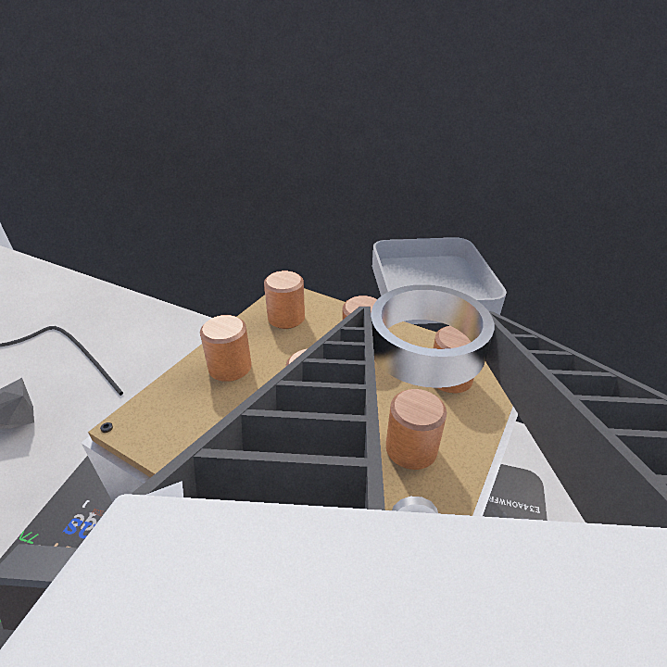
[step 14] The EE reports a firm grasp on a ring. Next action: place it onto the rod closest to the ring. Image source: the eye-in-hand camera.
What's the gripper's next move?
It's lined up and straight, so guide it straight on.

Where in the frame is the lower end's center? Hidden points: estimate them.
x=426, y=347

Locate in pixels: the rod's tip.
x=418, y=406

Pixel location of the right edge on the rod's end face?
x=443, y=411

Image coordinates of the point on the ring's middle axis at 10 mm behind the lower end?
x=430, y=323

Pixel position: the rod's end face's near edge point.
x=415, y=424

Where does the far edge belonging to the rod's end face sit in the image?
x=421, y=389

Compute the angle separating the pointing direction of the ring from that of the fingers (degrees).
71

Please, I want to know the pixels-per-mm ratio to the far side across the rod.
1.9

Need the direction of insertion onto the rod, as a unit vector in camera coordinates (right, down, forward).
[0.00, 0.79, 0.62]

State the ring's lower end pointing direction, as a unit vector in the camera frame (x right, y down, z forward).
[0.00, 0.79, 0.62]

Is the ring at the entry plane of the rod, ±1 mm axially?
No

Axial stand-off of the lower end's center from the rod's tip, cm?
2.88 cm

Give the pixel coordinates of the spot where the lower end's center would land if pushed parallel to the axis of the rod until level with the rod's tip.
x=416, y=406

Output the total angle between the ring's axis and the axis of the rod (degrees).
0
